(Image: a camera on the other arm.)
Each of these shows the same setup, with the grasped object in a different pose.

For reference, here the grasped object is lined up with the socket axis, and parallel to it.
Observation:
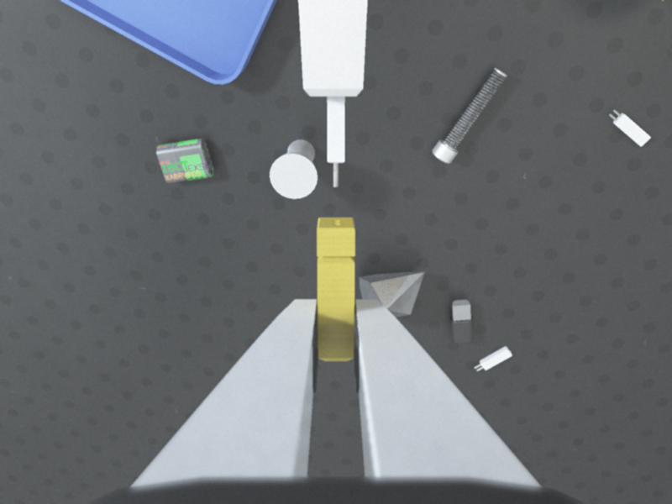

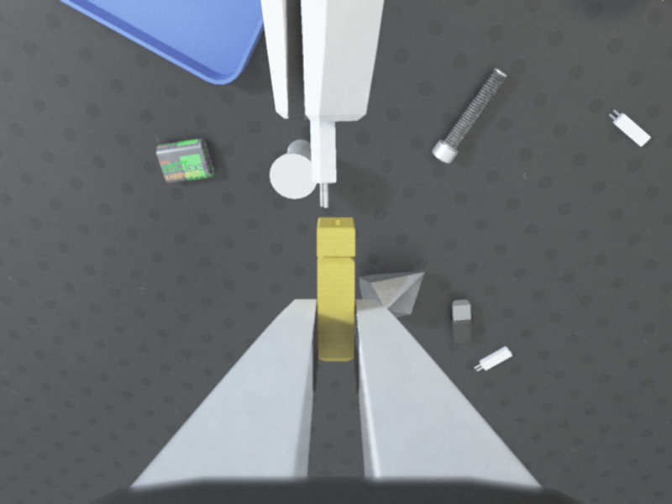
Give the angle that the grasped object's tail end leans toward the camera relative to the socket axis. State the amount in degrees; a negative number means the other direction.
-5
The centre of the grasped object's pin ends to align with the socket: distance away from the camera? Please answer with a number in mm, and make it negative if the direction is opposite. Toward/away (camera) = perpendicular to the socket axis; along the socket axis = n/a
-2

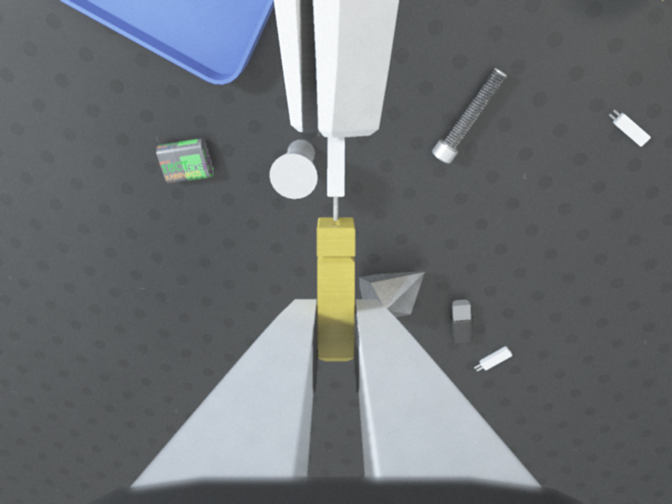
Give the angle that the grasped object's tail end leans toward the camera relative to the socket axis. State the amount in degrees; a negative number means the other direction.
-5
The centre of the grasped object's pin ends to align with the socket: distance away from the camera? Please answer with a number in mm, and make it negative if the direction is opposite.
-3

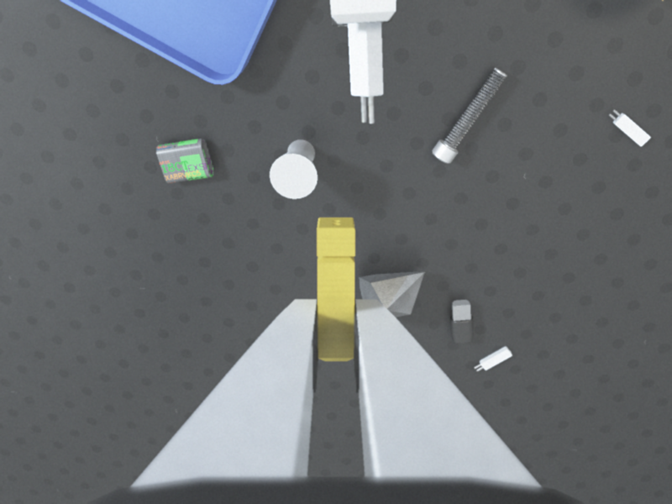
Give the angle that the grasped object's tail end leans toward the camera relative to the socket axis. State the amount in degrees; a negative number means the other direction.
3
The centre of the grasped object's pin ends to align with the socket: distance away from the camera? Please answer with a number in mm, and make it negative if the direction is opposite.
4

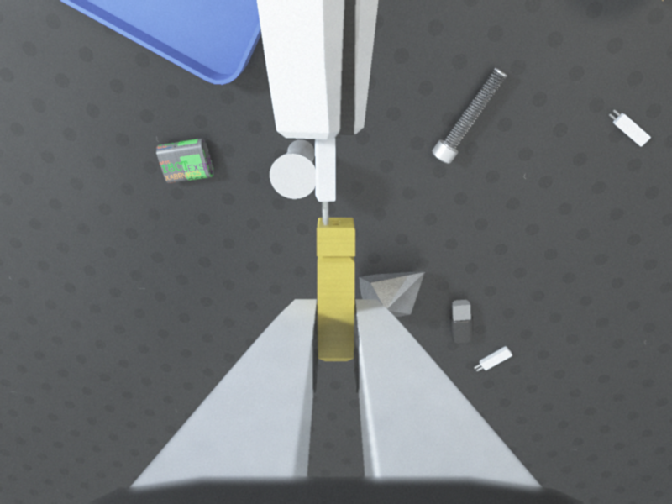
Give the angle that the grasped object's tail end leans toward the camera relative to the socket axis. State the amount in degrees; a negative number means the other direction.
0
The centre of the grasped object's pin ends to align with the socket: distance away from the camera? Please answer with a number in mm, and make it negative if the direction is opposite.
1

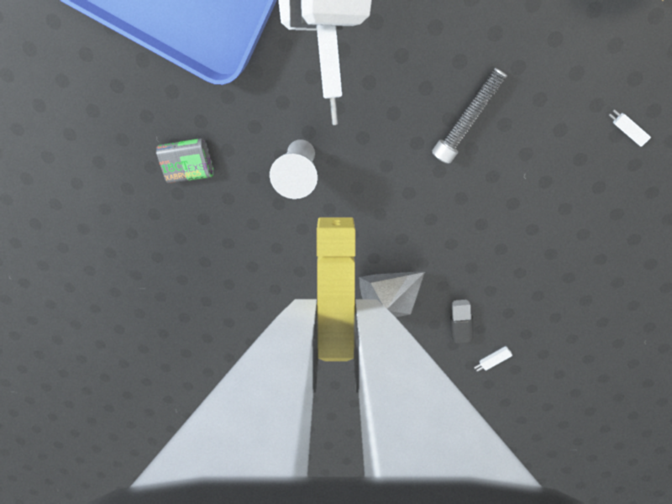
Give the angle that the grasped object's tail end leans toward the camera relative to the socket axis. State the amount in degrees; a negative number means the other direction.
0
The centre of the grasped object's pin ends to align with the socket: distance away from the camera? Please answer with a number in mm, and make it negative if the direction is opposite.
3

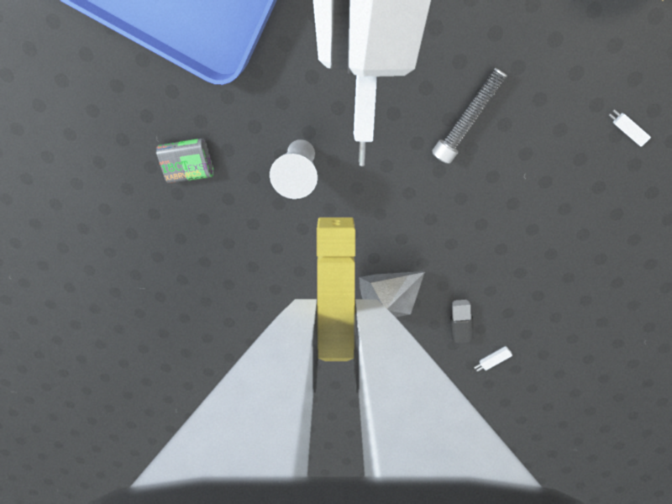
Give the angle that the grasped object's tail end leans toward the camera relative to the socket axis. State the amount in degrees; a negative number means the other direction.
8
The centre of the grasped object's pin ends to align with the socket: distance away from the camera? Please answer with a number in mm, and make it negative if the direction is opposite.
1

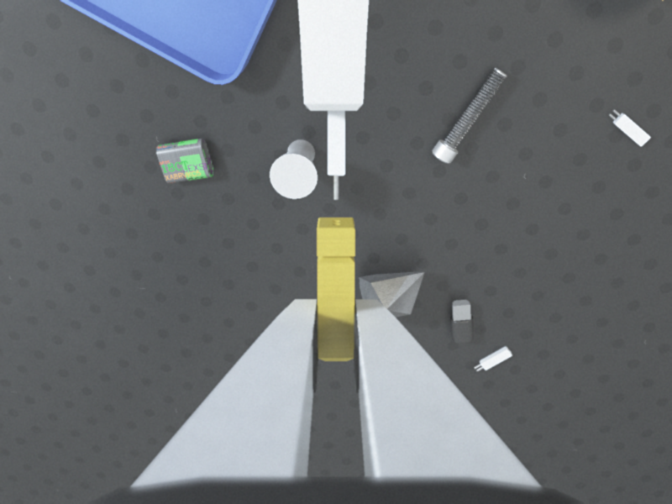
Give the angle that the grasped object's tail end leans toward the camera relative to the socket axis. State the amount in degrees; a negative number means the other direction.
0
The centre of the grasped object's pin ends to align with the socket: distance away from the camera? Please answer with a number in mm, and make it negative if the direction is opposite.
0
